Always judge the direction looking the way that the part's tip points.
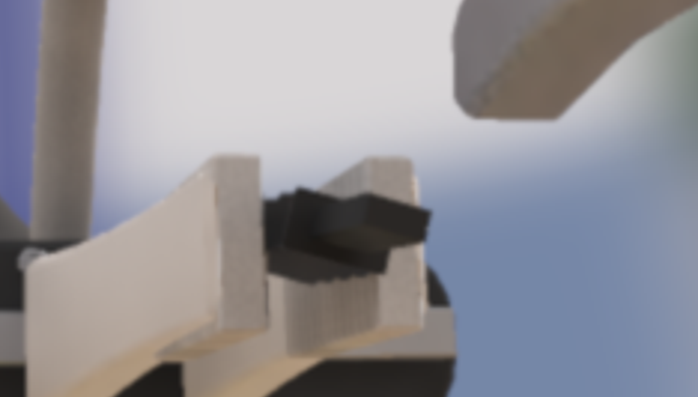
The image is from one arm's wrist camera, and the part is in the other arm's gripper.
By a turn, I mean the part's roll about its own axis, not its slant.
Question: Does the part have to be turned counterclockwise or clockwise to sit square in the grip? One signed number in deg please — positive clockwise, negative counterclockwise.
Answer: +15
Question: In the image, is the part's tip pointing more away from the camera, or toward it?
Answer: Toward
